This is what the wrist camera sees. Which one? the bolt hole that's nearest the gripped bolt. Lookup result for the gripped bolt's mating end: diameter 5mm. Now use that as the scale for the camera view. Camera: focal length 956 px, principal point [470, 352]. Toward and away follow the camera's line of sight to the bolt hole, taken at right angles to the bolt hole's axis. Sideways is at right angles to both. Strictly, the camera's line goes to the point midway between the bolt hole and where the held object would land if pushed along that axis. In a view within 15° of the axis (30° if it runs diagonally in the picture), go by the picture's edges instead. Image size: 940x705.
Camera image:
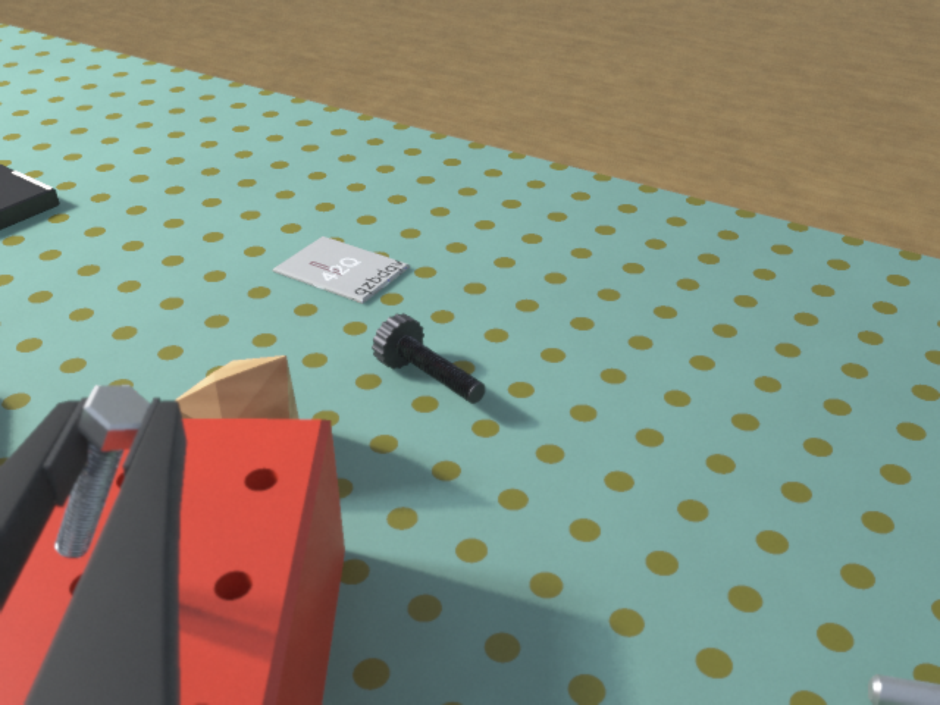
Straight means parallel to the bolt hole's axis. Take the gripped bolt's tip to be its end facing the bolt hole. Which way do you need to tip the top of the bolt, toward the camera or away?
away
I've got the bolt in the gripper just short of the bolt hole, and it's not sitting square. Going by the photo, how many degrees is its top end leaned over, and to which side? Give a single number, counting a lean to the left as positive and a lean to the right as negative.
-21°
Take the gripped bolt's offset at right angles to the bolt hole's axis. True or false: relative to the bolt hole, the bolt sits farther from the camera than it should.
True
